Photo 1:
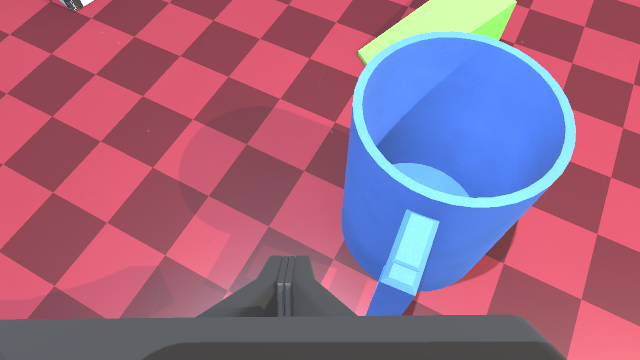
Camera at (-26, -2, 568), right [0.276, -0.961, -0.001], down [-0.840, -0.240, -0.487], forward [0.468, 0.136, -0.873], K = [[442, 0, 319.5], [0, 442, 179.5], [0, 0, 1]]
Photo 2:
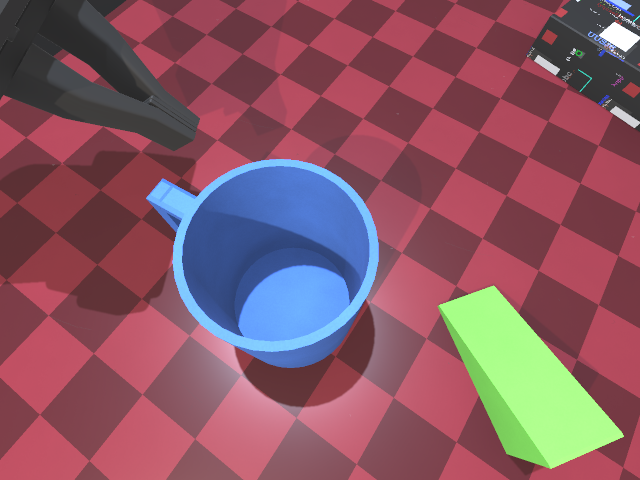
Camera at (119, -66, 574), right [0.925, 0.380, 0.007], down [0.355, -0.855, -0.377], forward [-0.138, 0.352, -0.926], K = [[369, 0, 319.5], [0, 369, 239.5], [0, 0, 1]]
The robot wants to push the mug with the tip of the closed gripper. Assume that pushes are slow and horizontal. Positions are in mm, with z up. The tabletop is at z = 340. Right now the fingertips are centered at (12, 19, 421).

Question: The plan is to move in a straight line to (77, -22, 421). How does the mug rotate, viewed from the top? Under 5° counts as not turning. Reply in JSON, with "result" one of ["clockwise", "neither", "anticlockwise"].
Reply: {"result": "neither"}
